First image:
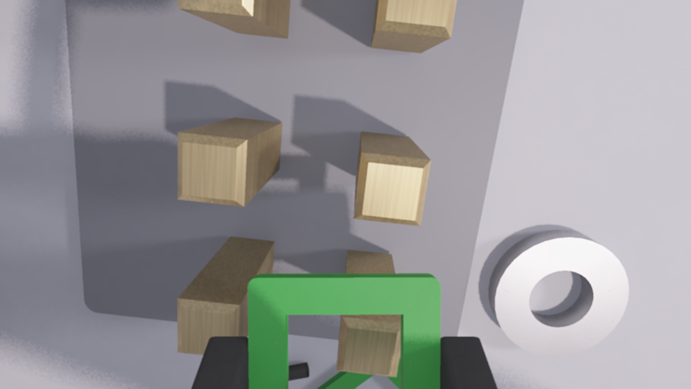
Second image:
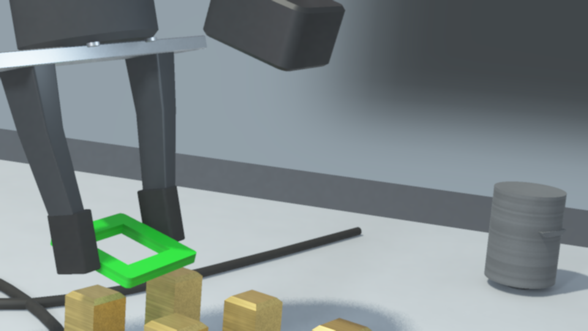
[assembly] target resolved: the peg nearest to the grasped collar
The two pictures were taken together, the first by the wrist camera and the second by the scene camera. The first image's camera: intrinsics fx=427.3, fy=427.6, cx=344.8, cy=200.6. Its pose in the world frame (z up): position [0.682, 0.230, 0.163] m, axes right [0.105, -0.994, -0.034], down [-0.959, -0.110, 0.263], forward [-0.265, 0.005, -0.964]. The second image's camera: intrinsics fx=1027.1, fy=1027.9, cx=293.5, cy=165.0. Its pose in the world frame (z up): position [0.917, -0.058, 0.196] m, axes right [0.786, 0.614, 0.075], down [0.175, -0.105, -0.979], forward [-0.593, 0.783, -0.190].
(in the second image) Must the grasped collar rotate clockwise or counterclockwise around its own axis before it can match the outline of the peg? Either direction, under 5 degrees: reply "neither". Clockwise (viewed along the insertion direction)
Clockwise
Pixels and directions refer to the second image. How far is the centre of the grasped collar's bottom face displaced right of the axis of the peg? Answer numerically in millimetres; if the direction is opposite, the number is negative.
10.5
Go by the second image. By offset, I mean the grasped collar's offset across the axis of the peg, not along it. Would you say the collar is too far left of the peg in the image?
No
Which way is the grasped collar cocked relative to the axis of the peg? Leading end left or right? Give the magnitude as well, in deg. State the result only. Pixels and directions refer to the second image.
Left, 8 degrees
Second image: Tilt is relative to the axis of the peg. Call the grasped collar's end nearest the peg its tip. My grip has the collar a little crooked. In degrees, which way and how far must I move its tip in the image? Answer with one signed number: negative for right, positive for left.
-8°
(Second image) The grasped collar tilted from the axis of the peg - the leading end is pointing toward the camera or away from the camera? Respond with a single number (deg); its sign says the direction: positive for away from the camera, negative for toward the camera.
10
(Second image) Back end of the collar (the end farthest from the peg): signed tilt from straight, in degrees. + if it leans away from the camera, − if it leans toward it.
-10°
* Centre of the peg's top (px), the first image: [369, 351]
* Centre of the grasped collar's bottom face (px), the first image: [344, 363]
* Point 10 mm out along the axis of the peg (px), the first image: [370, 375]
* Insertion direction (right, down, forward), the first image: [0.03, -0.26, 0.96]
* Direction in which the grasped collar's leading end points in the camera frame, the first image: [-0.01, -0.05, 1.00]
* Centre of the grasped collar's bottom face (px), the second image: [123, 253]
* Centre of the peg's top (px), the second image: [96, 291]
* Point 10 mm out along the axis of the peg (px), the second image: [97, 268]
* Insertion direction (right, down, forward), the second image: [-0.07, 0.98, 0.19]
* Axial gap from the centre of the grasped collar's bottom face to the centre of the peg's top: 16.7 mm
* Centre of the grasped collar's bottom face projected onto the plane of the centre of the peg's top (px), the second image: [121, 292]
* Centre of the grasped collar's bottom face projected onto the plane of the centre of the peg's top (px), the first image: [346, 325]
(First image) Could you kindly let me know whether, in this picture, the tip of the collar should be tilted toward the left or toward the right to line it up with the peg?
The tip should be tilted toward the right.
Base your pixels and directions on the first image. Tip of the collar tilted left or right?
Left
